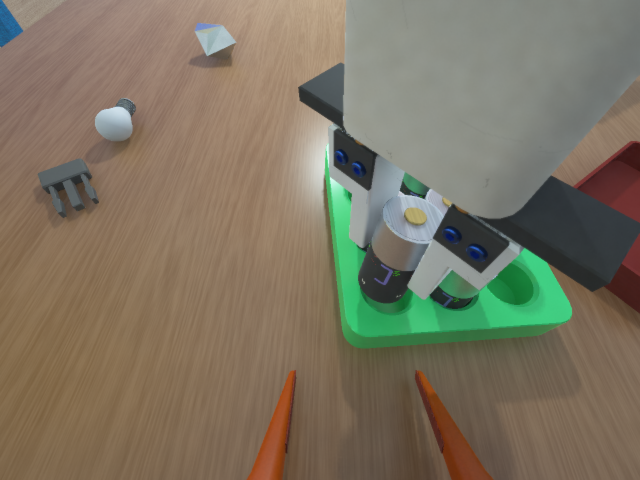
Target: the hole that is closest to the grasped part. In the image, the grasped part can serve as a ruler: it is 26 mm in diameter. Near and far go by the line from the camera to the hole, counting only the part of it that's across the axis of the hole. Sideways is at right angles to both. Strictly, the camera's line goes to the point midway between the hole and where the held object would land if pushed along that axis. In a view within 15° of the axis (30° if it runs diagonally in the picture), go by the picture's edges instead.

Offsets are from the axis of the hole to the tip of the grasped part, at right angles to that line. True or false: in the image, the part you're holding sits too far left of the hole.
True

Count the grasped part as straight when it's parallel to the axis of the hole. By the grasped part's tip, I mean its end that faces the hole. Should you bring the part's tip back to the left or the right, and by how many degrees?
The right, 2.0°

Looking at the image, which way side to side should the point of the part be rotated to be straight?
Right

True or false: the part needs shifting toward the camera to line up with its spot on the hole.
False

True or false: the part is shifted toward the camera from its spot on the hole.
True

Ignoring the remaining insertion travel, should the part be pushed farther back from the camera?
Yes.

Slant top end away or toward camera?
toward

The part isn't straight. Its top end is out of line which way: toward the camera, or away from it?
away

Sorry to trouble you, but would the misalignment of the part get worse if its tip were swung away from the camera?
No
